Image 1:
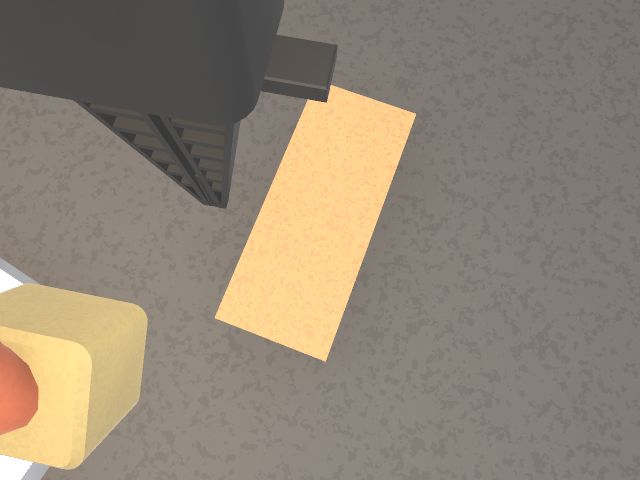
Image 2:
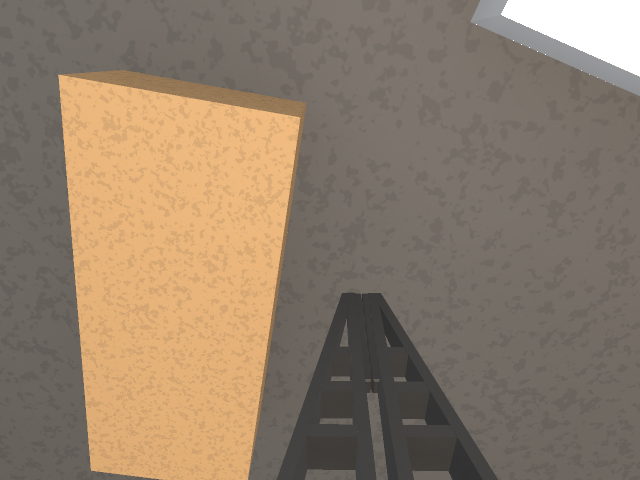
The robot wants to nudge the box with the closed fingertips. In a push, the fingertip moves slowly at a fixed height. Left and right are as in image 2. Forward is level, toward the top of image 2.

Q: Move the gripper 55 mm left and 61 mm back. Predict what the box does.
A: It slides, and turns clockwise by about 20° (seen from above).
